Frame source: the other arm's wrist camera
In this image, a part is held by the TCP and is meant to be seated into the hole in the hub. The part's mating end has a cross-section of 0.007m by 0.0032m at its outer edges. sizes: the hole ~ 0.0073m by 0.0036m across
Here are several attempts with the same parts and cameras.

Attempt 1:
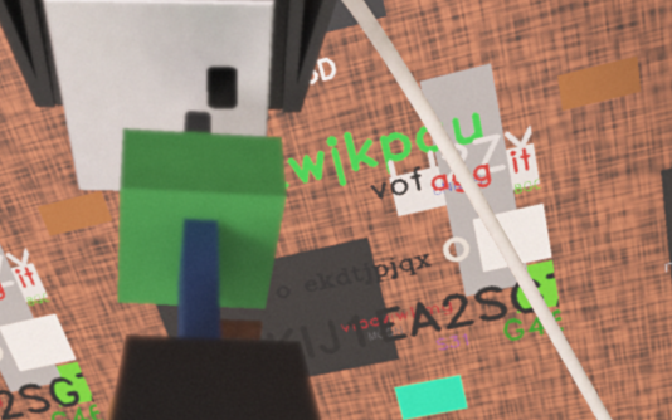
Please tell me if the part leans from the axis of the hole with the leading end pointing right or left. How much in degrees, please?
2 deg left
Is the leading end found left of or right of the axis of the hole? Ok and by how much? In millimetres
3 mm left
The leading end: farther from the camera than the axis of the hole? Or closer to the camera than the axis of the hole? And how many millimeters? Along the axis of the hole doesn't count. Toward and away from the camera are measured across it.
2 mm farther
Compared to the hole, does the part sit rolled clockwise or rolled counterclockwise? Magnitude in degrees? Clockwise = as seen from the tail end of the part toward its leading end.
5 deg clockwise
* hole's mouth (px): (222, 88)
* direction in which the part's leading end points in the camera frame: [-0.02, -0.80, 0.60]

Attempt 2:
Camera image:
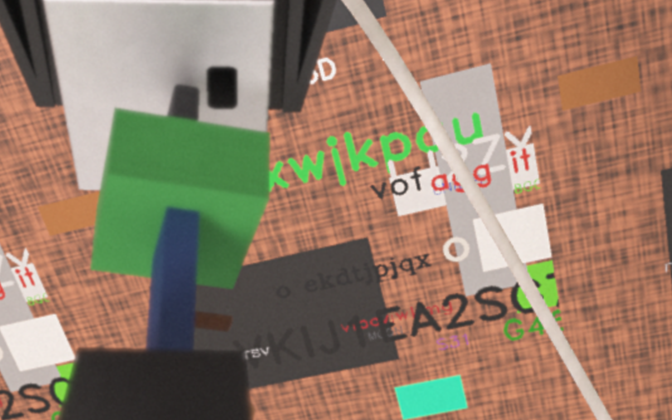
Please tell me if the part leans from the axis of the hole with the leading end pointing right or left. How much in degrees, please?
0 deg
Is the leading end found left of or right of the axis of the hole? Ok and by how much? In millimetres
5 mm left
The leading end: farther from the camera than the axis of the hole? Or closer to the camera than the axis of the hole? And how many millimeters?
1 mm farther
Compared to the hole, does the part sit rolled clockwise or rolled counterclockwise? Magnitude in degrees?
12 deg clockwise
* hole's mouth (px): (222, 88)
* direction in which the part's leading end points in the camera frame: [0.02, -0.87, 0.49]

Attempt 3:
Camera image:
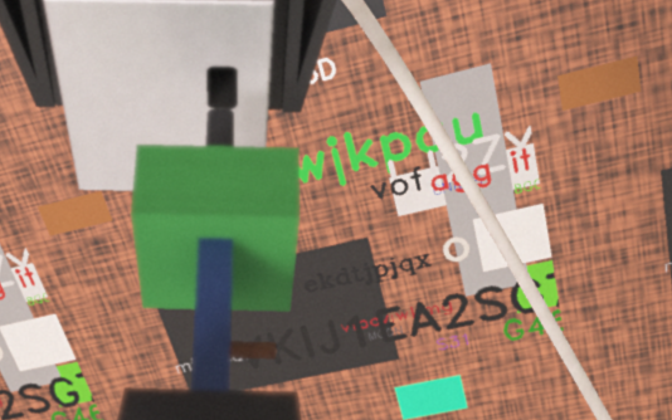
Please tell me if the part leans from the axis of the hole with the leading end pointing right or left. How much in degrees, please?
0 deg
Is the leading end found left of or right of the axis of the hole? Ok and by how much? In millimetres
0 mm
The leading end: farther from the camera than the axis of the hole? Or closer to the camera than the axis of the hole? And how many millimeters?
0 mm
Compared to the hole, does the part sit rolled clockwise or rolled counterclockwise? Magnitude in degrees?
0 deg
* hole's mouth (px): (222, 88)
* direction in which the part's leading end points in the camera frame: [0.03, -0.87, 0.49]

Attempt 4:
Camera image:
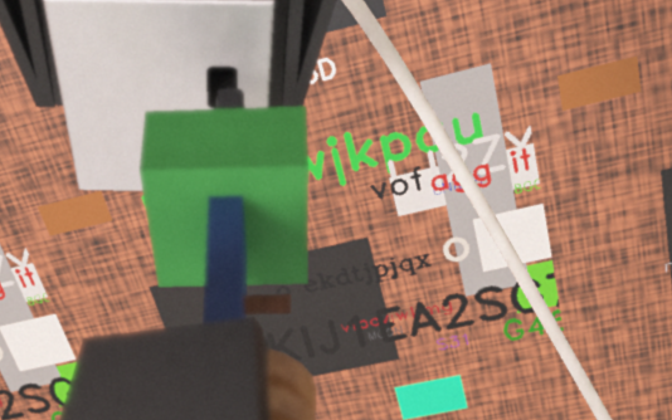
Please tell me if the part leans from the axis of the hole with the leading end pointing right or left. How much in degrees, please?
0 deg
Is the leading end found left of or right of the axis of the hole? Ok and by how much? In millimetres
1 mm right
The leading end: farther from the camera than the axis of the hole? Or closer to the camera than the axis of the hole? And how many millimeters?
0 mm
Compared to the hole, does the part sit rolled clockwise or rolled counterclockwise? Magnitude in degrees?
4 deg counterclockwise
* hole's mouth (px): (222, 88)
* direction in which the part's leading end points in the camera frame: [0.02, -0.80, 0.60]

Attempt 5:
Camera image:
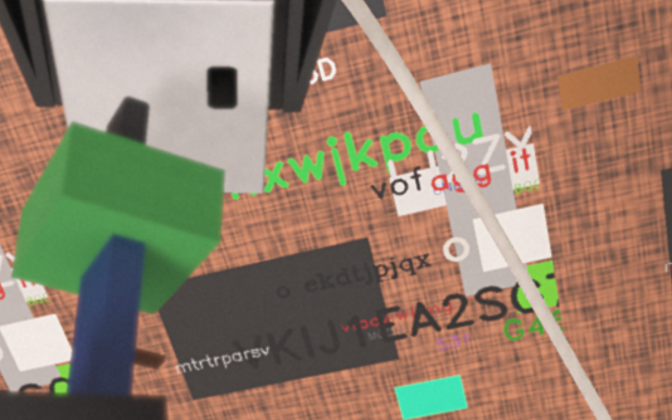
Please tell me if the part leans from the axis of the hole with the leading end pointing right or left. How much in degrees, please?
1 deg right
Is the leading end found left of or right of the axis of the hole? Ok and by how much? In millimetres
11 mm left
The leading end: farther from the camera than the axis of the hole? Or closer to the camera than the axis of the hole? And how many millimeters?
2 mm closer
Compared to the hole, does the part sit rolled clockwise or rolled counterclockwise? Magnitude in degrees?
26 deg clockwise
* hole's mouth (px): (222, 88)
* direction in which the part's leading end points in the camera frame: [0.05, -0.90, 0.44]
